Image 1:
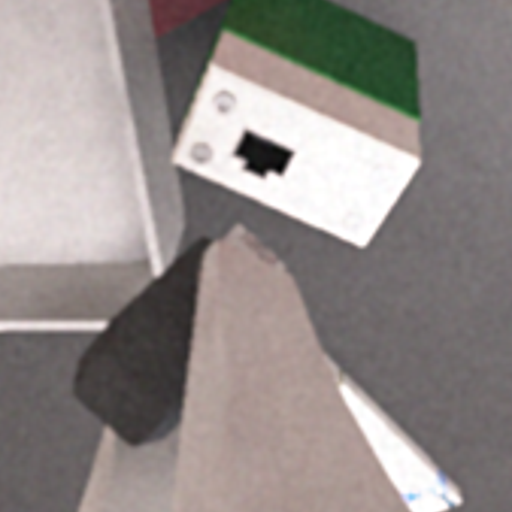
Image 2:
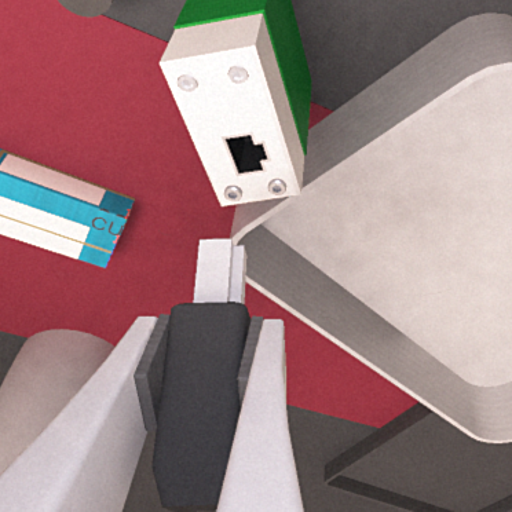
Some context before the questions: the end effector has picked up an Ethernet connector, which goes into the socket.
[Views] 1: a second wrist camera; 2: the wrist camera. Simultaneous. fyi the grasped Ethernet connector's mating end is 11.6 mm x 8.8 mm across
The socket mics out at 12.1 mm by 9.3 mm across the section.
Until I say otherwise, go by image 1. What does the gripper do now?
Swing the Ethernet connector's rear end 17 deg right and 5 deg farther from the camera, pivoting on its tip. Turn it 11 deg counterclockwise, as seen from its rear end. Move the Ethernet connector 2.1 mm left. Then guide it straight in.
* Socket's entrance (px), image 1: (264, 153)
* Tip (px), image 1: (253, 256)
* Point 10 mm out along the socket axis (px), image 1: (259, 176)
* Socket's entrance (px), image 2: (244, 154)
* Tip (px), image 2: (220, 250)
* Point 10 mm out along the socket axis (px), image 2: (239, 178)
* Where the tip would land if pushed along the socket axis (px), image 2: (241, 148)
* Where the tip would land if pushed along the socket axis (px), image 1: (273, 156)
